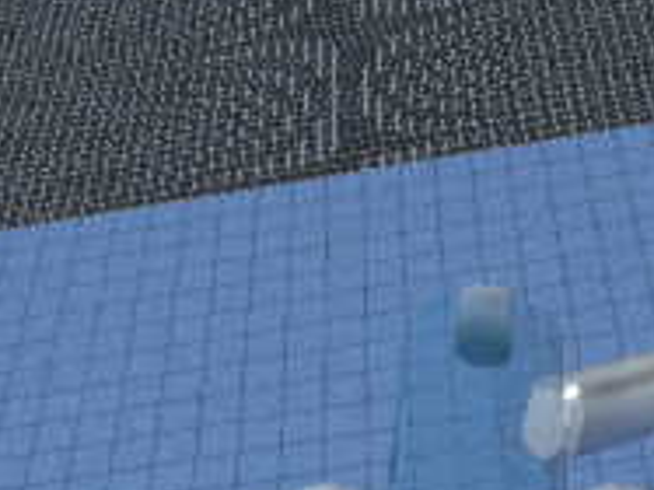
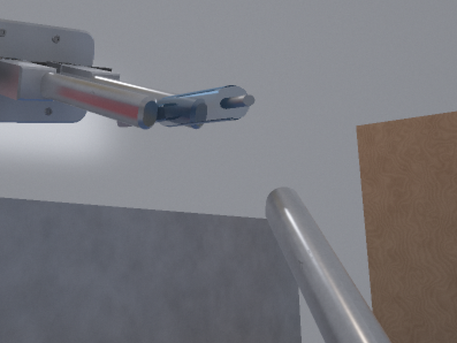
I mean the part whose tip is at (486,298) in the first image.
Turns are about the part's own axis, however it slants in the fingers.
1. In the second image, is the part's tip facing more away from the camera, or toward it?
toward

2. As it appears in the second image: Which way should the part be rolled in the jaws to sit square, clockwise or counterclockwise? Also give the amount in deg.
clockwise, 7 degrees

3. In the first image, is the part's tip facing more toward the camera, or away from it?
away
